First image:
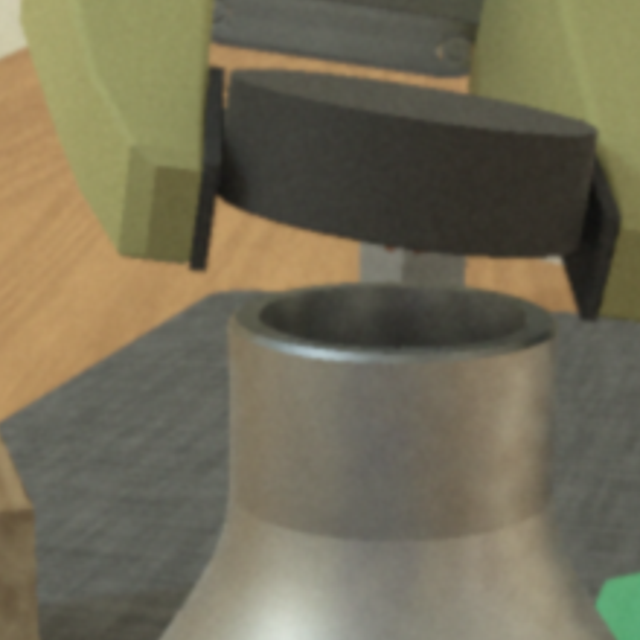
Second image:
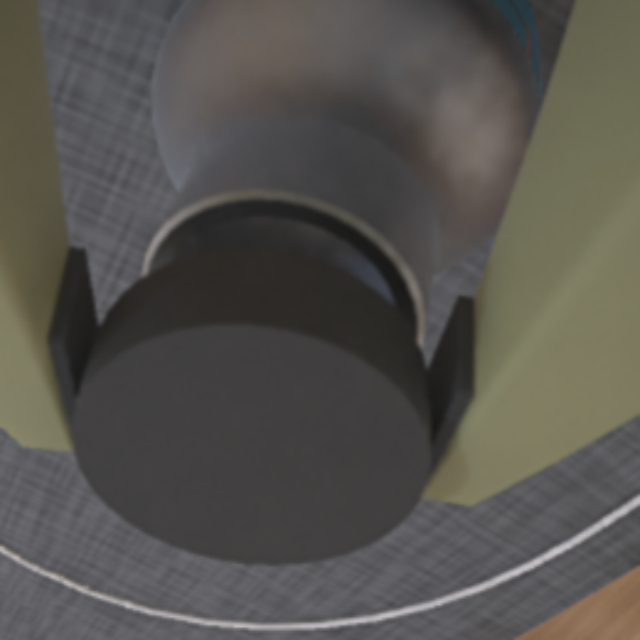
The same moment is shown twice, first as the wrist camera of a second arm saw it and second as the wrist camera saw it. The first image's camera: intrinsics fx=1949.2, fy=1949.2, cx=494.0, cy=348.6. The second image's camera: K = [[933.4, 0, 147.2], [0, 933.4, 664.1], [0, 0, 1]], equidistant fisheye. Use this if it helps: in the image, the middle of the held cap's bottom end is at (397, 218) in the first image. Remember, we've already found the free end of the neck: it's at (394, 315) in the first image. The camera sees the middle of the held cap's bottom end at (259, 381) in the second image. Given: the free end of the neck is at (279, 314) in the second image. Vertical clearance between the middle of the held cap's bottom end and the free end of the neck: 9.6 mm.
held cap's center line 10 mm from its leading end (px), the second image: (250, 453)
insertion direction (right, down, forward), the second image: [0.29, -0.85, 0.43]
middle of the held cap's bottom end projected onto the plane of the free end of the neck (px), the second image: (278, 322)
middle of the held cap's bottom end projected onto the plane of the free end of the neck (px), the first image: (396, 318)

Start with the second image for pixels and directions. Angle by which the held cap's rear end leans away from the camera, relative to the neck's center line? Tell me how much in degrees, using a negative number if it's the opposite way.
-2

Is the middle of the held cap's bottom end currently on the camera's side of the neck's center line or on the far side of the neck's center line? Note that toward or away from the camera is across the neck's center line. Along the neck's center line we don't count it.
far side

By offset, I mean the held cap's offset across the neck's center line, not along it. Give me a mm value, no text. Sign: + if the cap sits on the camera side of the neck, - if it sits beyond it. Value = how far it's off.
-1.2

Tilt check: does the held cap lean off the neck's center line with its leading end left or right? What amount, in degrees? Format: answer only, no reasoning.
8 deg left

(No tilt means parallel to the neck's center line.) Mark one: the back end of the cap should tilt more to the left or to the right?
left
